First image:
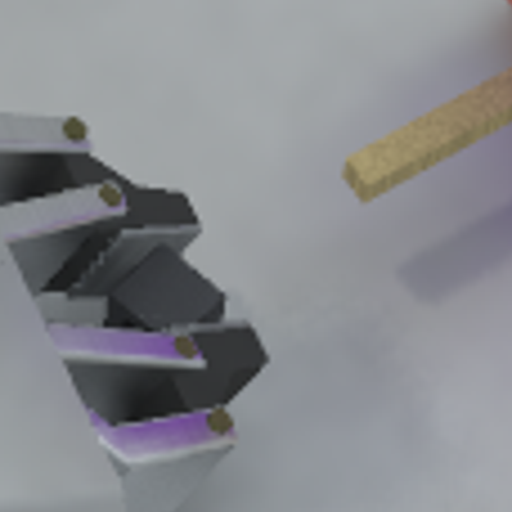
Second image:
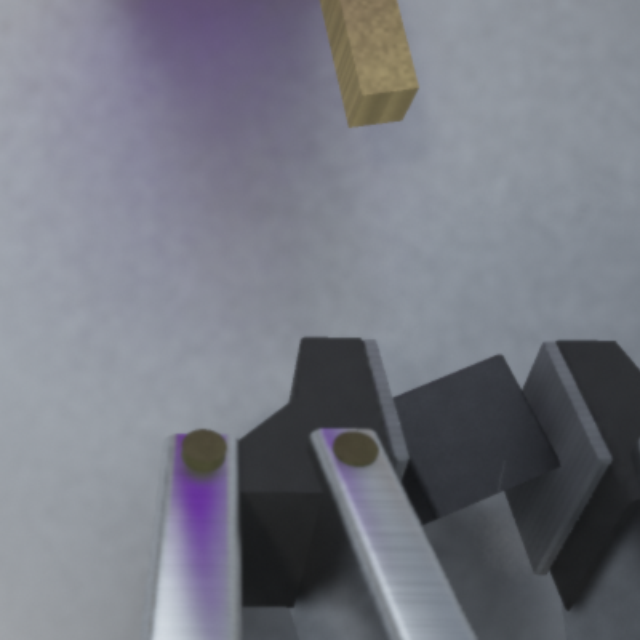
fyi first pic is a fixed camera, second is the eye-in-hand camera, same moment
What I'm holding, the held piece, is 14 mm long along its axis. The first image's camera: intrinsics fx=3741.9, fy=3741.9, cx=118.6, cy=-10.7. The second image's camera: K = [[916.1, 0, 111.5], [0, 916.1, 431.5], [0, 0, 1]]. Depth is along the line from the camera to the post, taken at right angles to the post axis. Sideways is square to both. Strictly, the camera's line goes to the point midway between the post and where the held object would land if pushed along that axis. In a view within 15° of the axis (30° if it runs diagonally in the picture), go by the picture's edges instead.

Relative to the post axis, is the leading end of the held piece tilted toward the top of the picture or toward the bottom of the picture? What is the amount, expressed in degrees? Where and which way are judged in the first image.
14° up

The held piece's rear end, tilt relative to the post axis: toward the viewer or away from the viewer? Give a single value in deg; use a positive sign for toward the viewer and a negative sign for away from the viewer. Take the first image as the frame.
5

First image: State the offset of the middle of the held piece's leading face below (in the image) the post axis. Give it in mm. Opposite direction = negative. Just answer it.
2.8

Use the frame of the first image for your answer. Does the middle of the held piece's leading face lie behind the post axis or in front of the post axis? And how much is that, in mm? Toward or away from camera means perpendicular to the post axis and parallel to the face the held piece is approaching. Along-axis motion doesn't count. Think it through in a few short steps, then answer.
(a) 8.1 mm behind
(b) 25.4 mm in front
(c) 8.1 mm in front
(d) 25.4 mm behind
The first image: leading end at (191, 288), post at (354, 180)
The second image: leading end at (420, 395), post at (382, 108)
Let g be the gap along the axis, d the offset away from the first image's camera, and s the offset downward in the first image
s ≈ 2.8 mm
In the first image it looks 35.3 mm out along the axis: 0.93 g + 0.36 d = 35.3
In the second image it looks -3.6 mm across the axis (right is positive): -0.69 d + 0.72 s = -3.6
Solving: g = 34.8 mm, d = 8.1 mm
So: a
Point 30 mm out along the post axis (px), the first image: (218, 255)
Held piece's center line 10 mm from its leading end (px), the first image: (154, 323)
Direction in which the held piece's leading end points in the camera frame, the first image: [0.68, -0.60, 0.42]
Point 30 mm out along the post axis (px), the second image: (437, 335)
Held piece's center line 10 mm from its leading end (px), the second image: (457, 469)
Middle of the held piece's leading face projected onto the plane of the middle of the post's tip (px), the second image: (362, 146)
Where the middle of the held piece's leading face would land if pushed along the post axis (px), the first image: (348, 201)

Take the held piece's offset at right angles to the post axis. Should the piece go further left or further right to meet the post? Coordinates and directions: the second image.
right

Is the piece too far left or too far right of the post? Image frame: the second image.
left
